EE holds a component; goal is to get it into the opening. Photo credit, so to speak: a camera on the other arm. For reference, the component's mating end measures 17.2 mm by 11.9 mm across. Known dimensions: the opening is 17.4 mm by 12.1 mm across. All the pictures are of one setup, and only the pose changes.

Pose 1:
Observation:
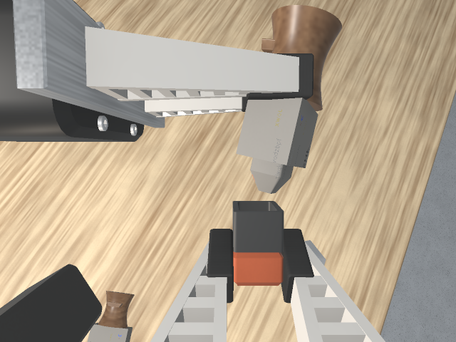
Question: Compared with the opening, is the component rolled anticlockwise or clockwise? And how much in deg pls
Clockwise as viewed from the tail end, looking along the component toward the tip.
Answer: 24.0 degrees clockwise
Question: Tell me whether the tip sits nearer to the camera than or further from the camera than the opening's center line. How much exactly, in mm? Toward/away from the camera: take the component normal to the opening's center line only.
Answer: 13.8 mm further
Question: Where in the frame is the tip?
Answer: [267, 191]

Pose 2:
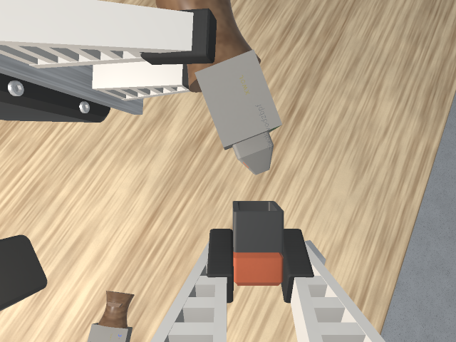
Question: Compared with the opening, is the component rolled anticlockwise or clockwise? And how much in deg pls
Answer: 0.2 degrees anticlockwise
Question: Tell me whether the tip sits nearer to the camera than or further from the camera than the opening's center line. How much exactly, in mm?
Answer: 0.3 mm further
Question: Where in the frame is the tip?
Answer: [261, 171]
